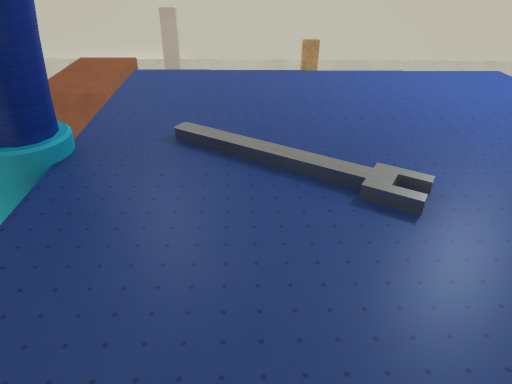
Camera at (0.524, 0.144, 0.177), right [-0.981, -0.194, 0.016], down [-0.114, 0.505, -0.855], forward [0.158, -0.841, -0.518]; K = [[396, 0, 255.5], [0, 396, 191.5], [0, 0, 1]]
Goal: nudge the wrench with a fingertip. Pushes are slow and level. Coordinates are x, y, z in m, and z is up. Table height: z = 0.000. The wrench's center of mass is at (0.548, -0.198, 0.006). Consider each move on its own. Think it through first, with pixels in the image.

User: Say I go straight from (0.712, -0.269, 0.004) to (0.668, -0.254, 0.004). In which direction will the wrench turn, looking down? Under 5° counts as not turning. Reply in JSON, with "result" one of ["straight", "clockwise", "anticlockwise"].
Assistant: Center of mass: (297, 160)
Path: (165, 121) to (196, 129)
Looking along the push, its line passes 0.014 m left of the center of mass.
The fingertip meets that side 55° from head-on, so it slides along it, and the force ends up near the center of mass.
Answer: {"result": "straight"}

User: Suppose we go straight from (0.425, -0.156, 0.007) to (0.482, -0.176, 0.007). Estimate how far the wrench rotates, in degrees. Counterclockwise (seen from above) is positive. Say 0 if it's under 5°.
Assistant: Center of mass: (297, 160)
Path: (441, 197) to (368, 178)
Looking along the push, its line passes 0.001 m right of the center of mass.
That leaves almost no lever to turn it.
Answer: 0

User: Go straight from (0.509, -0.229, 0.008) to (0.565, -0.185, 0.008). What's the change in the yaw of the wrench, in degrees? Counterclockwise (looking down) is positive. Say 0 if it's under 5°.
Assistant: Center of mass: (297, 160)
Path: (339, 150) to (277, 163)
The line of the push goes through the center of mass.
That leaves almost no lever to turn it.
Answer: 0

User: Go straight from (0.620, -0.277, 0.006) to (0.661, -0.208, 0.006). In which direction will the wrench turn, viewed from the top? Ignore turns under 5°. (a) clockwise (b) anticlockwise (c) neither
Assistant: Center of mass: (297, 160)
Path: (242, 124) to (188, 145)
Looking along the push, its line passes 0.103 m right of the center of mass.
Pushing on the right turns it counterclockwise.
Answer: b

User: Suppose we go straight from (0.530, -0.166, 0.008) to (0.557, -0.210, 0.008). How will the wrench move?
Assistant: Center of mass: (297, 160)
Path: (314, 176) to (289, 152)
Looking along the push, its line passes 0.002 m left of the center of mass.
That leaves almost no lever to turn it.
Answer: It slides along with almost no turn.
